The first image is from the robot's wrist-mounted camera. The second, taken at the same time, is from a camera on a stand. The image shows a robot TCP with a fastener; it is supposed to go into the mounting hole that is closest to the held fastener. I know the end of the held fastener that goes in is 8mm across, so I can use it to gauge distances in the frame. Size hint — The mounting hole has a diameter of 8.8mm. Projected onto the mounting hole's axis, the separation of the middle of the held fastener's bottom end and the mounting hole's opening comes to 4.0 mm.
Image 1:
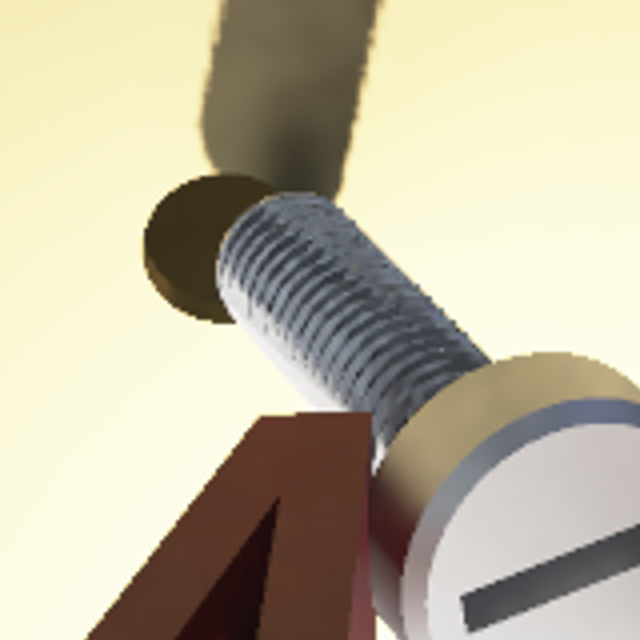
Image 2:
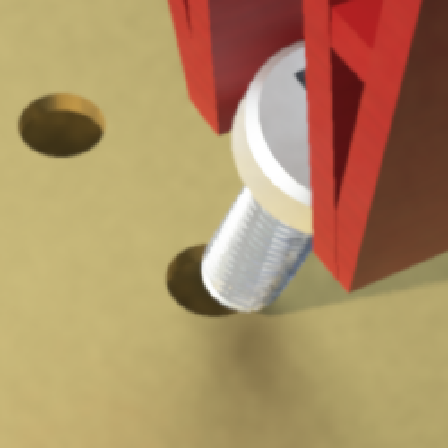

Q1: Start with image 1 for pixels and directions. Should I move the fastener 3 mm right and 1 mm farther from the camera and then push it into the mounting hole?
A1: No. That move goes the wrong way. Swing the fastener's rear end 20.7 deg left, pivoting on its tip. Move the fastener 3 mm left and 1 mm farther from the camera. Then slide it straight in.

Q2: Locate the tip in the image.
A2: (284, 259)

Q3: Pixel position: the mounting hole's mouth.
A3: (224, 249)

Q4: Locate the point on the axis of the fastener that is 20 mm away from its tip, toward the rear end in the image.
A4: (440, 427)

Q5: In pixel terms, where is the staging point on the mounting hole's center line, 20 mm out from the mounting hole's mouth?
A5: (219, 433)

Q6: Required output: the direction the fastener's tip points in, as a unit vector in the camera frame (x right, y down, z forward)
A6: [-0.37, -0.27, 0.89]

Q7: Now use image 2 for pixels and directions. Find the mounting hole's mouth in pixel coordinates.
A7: (212, 279)

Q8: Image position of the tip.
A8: (242, 271)

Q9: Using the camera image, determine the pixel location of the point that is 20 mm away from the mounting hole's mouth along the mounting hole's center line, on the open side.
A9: (220, 135)

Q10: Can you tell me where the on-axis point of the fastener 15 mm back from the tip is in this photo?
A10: (282, 211)

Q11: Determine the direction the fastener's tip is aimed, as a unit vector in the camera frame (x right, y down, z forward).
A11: [-0.14, 0.46, 0.88]

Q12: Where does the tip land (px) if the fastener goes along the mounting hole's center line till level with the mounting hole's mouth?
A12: (240, 299)

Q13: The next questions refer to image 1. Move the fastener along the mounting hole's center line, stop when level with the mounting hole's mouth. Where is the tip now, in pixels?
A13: (283, 226)

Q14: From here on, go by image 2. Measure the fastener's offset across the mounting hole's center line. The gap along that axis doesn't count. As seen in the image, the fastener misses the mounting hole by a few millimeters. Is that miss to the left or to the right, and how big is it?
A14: To the right, 3 mm
